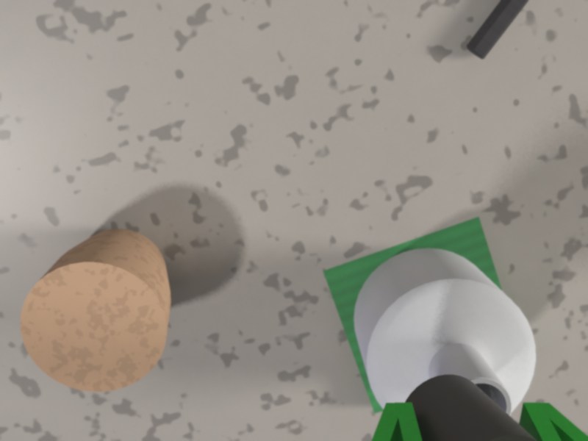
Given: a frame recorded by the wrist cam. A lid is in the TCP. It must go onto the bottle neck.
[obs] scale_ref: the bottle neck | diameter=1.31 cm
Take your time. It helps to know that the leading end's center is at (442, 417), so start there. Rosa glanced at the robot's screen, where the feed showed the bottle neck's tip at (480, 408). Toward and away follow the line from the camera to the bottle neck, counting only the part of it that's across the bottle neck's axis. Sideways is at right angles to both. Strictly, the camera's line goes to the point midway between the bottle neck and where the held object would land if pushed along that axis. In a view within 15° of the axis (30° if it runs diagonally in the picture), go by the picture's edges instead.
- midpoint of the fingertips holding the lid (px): (463, 426)
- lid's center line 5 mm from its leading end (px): (453, 429)
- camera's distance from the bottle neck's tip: 14.9 cm
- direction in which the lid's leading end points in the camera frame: [-0.20, -0.18, 0.96]
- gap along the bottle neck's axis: 5 mm
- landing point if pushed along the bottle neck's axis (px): (437, 405)
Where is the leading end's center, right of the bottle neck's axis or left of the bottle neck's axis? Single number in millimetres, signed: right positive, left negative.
-7
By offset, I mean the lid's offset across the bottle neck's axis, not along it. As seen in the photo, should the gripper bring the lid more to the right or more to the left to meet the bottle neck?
It should bring it more to the right.
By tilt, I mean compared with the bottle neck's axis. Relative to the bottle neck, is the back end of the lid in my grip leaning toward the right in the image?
Yes
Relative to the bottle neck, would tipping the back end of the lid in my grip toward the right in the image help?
No
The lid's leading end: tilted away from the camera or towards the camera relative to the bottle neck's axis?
towards
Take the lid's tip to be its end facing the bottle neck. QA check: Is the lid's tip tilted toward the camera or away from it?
The tip is tilted 5° toward the camera.
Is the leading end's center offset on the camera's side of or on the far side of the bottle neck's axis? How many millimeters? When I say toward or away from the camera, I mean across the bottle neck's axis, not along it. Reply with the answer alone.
camera's side, 5 mm
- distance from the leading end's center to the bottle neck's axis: 9 mm
